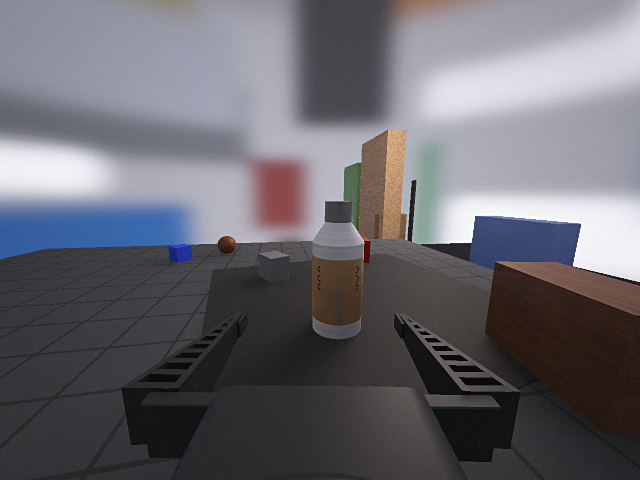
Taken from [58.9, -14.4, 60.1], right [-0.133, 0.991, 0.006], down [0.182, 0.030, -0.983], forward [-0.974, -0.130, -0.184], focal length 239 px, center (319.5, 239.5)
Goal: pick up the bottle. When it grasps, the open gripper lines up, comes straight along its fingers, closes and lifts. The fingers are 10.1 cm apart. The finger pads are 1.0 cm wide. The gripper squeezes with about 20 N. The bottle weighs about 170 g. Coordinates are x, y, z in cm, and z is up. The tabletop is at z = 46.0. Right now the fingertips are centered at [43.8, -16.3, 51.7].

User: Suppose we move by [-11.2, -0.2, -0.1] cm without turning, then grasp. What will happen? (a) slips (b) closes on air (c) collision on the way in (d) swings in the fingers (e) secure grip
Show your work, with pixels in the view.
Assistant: Open fingertips: [287, 269] and [375, 270]
Their height above the table: 5.6 cm
Way in: clear.
The fingers overlap it by 4.8 cm from their tips.
Width at the pads: 5.0 cm
Once gripped, the pads press on it about 15° from head-on.
Weight: about 170 g
Center of mass: [337, 275]
The pads can hold that.
Answer: e

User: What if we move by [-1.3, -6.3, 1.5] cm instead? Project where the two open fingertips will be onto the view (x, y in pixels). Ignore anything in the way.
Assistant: [174, 286] and [306, 287]

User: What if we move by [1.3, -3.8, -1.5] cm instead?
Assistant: [186, 344] and [337, 346]

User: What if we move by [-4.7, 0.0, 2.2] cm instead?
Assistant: [269, 267] and [386, 268]

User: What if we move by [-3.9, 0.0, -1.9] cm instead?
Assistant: [267, 316] and [385, 317]

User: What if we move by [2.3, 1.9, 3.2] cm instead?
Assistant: [259, 288] and [440, 289]

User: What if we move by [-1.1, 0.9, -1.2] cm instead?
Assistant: [265, 327] and [402, 328]

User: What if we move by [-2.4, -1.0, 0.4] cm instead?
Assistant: [248, 297] and [376, 299]

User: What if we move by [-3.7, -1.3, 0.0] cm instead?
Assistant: [251, 295] and [370, 296]
